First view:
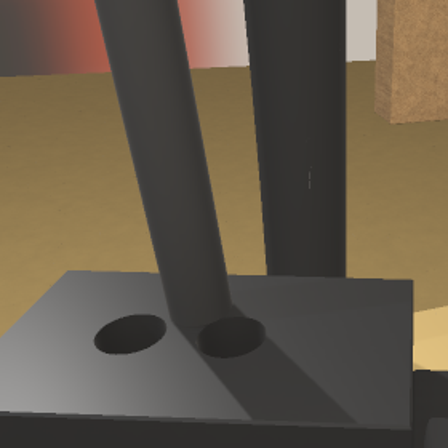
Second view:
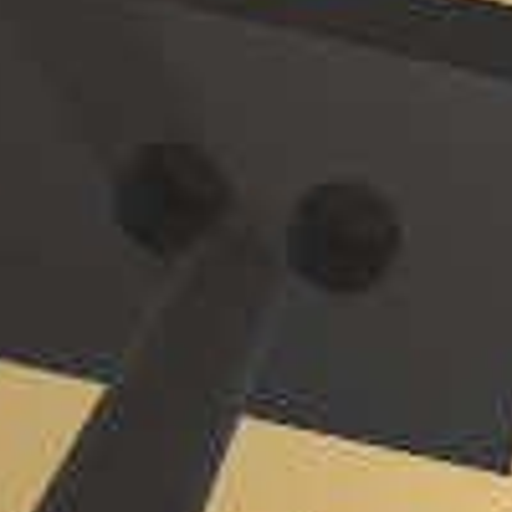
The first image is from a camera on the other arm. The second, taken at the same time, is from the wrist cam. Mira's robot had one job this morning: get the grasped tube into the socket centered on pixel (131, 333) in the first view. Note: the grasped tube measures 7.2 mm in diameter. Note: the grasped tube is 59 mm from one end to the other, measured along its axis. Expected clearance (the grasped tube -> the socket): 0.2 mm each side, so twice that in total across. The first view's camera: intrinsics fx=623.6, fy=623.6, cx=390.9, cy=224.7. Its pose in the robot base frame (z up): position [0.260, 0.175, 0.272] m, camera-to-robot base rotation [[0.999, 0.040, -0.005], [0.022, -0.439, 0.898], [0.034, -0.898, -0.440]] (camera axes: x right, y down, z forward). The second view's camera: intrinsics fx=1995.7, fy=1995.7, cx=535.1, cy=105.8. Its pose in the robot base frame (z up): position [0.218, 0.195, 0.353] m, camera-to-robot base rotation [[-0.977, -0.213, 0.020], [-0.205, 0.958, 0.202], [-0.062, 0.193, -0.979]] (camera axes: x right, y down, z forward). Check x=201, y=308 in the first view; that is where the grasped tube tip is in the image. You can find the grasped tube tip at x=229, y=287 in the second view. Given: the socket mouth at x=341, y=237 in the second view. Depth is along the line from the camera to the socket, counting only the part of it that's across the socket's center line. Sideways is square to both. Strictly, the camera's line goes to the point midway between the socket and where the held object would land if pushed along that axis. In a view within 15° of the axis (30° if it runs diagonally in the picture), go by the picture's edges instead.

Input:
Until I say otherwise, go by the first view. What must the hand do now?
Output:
Tilt the grasped tube's tail end 3 degrees to the right, pivoting on its leading end. Move the grasped tube 7.8 mm to the left and 1.6 mm nearer to the camera. Then push it straight in.
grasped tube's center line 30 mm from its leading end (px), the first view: x=146, y=46
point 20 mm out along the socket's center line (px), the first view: x=94, y=163
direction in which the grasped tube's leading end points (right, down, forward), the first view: [0.04, 0.89, 0.45]
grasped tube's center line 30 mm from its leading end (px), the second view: x=146, y=461
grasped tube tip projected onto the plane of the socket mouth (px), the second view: x=230, y=285
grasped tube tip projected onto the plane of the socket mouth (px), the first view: x=201, y=310
